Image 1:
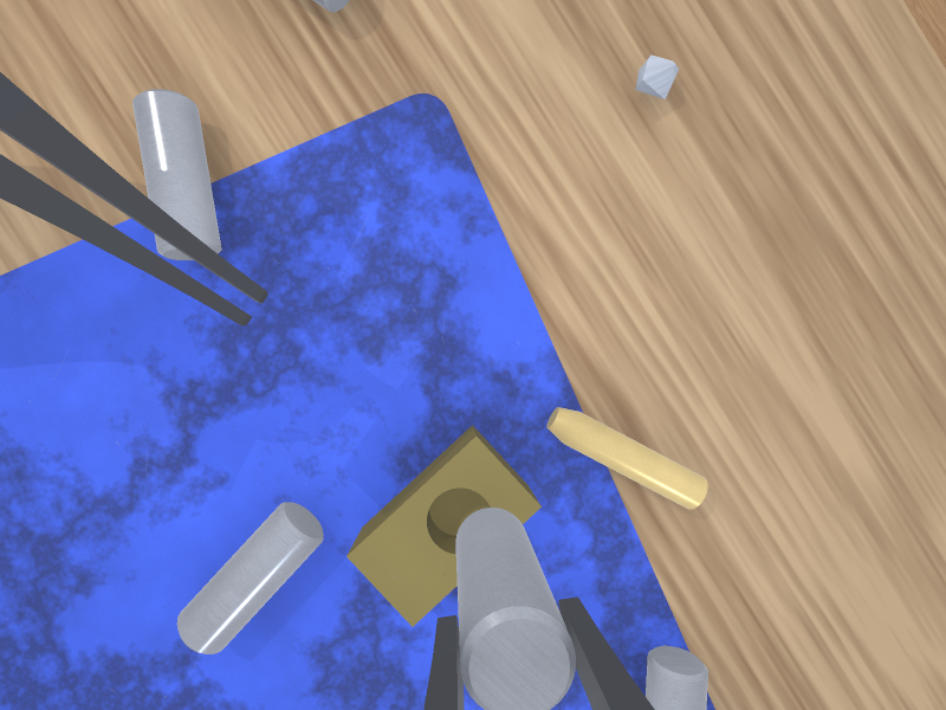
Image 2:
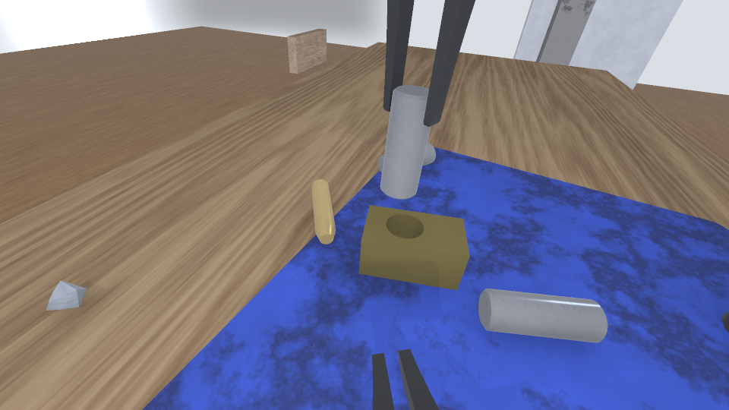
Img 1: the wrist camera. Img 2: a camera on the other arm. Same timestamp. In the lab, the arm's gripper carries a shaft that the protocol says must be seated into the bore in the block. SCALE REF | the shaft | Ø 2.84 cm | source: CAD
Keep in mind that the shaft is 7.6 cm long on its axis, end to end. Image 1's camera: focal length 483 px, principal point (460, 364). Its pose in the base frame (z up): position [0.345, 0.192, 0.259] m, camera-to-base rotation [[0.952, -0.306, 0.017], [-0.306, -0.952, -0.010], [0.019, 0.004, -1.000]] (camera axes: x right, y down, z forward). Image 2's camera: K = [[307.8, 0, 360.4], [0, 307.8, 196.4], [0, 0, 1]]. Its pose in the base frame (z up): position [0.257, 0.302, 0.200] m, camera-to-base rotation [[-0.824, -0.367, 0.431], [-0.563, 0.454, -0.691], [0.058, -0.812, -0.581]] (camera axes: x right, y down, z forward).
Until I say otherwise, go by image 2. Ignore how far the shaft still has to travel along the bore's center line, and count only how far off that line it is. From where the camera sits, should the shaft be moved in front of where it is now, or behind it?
in front
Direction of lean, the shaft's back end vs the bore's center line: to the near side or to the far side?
Far side
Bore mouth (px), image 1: (460, 521)
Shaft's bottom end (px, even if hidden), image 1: (491, 541)
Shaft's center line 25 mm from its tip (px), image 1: (497, 570)
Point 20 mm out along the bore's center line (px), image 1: (460, 537)
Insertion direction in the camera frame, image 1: [-0.02, 0.00, 1.00]
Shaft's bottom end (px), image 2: (398, 190)
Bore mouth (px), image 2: (404, 225)
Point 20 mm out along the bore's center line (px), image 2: (408, 206)
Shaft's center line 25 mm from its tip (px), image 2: (403, 161)
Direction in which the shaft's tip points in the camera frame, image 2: [-0.08, 0.83, 0.56]
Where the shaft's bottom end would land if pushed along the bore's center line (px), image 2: (393, 218)
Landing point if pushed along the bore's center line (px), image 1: (486, 518)
